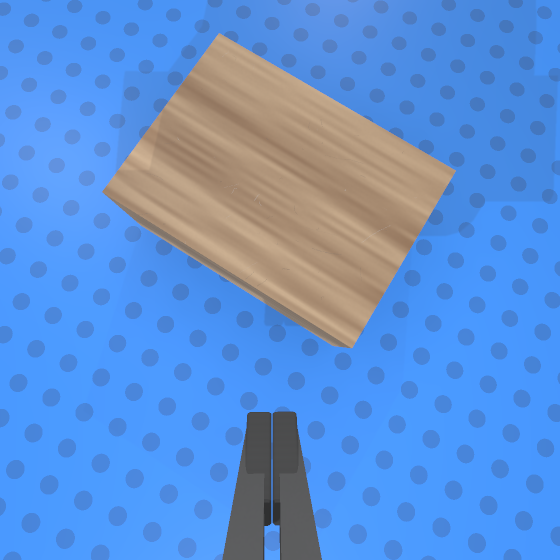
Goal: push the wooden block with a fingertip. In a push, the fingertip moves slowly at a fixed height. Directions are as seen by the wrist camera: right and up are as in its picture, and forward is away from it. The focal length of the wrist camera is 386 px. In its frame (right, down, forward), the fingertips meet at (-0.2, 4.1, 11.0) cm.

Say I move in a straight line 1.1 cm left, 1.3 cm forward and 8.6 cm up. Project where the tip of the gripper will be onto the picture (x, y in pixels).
(237, 140)

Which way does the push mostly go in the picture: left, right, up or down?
up

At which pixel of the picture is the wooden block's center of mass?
(280, 201)

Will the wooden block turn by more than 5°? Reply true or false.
true
